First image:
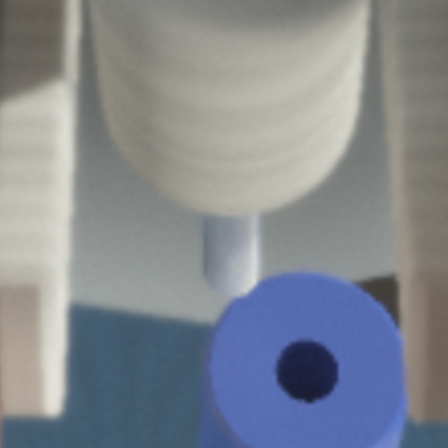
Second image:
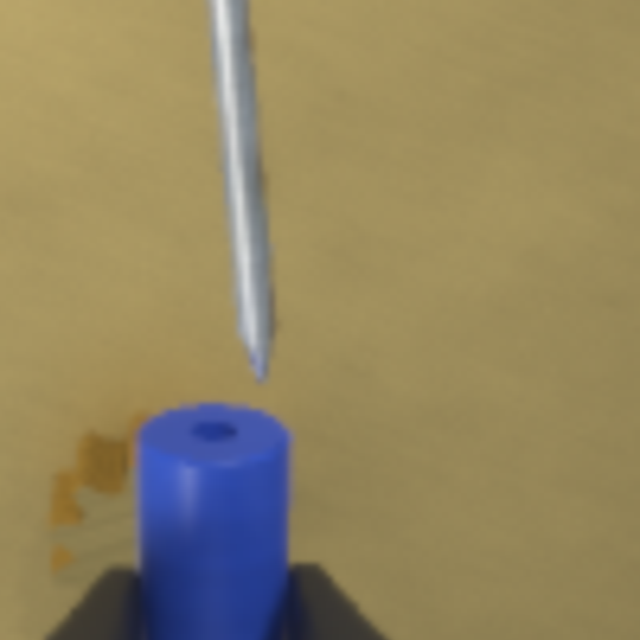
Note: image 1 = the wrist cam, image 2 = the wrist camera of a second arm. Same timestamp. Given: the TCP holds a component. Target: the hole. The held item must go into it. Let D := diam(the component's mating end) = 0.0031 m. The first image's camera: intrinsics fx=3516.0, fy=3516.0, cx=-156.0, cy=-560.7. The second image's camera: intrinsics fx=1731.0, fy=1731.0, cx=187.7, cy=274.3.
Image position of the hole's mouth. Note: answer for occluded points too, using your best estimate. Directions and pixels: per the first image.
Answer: (307, 371)
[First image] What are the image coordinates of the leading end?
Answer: (232, 287)
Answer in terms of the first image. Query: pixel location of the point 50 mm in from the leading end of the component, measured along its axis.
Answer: (228, 37)
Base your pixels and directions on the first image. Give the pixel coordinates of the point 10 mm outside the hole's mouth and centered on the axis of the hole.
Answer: (314, 317)
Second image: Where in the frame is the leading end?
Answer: (262, 383)
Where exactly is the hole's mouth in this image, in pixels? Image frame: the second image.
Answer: (213, 431)
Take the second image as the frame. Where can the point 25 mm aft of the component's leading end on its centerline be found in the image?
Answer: (233, 60)
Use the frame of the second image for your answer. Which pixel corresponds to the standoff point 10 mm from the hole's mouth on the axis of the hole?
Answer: (212, 304)
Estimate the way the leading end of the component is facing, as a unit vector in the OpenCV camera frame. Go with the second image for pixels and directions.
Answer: [0.10, 0.95, 0.29]
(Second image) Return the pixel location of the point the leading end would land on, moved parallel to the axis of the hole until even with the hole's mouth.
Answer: (262, 409)
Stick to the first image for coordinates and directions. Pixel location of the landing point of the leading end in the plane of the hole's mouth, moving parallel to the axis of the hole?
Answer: (231, 298)
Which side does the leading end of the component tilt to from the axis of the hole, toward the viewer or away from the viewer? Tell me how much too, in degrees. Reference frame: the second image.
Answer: toward, 0.9 deg
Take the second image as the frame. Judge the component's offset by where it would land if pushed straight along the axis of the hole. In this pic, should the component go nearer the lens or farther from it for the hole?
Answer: Nearer
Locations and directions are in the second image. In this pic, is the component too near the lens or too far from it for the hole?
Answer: Too far
